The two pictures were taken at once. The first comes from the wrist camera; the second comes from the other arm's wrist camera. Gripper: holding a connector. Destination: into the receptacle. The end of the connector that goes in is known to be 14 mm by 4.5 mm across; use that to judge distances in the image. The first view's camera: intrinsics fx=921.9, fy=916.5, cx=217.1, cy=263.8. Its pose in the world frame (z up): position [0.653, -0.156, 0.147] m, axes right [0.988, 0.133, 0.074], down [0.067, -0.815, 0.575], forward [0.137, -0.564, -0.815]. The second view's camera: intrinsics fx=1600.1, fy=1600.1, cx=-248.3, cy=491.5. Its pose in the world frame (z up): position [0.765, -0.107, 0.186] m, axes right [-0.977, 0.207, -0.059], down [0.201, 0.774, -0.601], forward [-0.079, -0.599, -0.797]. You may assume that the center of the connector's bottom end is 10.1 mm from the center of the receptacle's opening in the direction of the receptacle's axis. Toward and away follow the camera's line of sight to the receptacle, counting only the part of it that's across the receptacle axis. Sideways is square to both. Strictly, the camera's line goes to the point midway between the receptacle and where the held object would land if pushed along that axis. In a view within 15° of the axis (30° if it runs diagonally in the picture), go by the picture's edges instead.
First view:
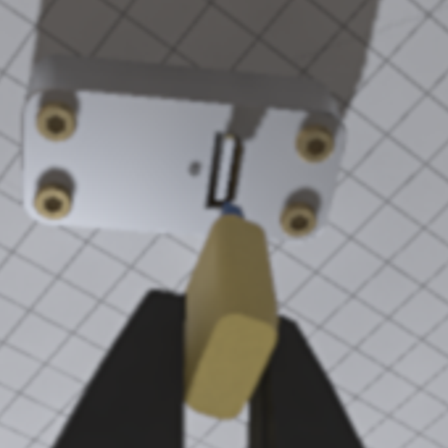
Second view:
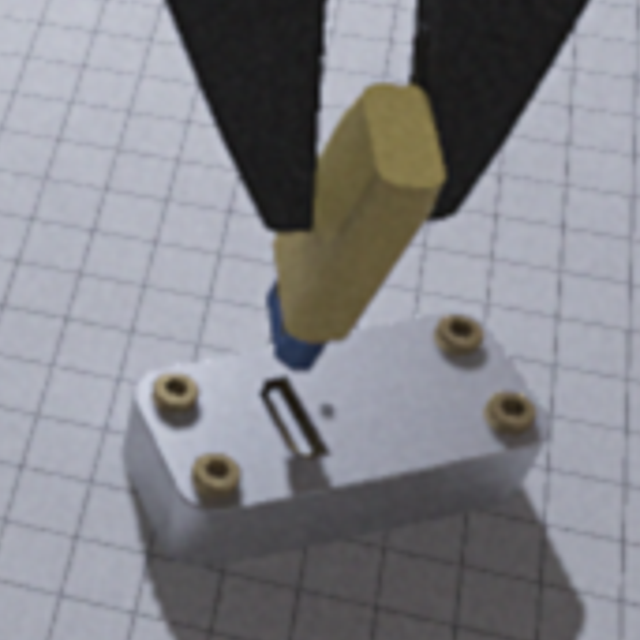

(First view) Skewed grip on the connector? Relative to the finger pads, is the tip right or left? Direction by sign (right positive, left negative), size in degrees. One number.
+10.9

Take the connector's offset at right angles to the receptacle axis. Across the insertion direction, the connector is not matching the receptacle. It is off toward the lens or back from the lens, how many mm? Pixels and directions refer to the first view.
Back from the lens, 7 mm.

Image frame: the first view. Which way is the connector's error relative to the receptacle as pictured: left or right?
Left

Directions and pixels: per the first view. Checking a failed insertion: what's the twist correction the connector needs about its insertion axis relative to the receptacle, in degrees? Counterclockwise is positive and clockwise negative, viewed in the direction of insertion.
13.7°

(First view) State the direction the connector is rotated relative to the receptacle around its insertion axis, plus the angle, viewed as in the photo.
clockwise, 13.7°

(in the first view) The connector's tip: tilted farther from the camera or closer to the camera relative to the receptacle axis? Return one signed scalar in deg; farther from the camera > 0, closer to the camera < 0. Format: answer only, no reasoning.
+10.2

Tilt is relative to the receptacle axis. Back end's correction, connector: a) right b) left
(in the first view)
a
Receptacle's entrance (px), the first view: (225, 172)
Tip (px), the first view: (222, 242)
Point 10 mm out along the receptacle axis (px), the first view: (230, 203)
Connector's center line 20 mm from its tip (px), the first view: (225, 299)
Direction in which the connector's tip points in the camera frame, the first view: [-0.02, -0.43, 0.90]
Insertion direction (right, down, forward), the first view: [-0.07, -0.58, 0.81]
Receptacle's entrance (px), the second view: (290, 418)
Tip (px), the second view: (285, 328)
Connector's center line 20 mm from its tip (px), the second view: (341, 236)
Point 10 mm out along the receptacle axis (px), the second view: (306, 369)
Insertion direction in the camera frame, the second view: [0.06, 0.60, 0.80]
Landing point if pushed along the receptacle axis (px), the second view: (270, 378)
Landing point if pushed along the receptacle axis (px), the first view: (218, 209)

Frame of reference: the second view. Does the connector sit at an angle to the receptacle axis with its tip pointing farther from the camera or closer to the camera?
Farther
